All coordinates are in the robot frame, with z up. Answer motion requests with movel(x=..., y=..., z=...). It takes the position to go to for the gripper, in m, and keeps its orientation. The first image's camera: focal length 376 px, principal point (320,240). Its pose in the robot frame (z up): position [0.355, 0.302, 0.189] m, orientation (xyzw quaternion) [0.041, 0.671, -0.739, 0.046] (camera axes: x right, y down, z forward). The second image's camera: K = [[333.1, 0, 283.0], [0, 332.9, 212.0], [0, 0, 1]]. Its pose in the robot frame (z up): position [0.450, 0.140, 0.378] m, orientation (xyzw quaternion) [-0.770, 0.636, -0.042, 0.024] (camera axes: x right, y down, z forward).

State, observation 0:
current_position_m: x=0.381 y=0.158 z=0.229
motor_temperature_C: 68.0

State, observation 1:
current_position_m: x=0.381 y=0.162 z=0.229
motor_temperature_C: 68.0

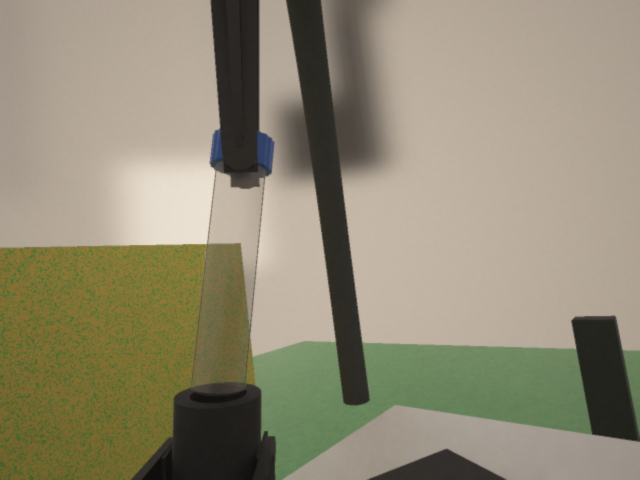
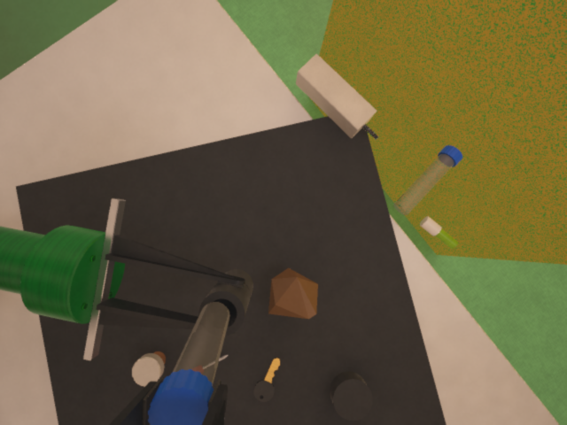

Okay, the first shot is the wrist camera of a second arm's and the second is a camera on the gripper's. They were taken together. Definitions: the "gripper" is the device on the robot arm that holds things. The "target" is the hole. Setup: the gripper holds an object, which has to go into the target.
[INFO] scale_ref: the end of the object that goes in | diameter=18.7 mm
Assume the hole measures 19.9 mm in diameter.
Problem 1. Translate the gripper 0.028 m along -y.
movel(x=0.381, y=0.134, z=0.229)
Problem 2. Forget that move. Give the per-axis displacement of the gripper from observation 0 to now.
x=0.000 y=0.004 z=0.000
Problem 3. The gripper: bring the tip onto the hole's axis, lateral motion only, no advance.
movel(x=0.382, y=0.158, z=0.229)
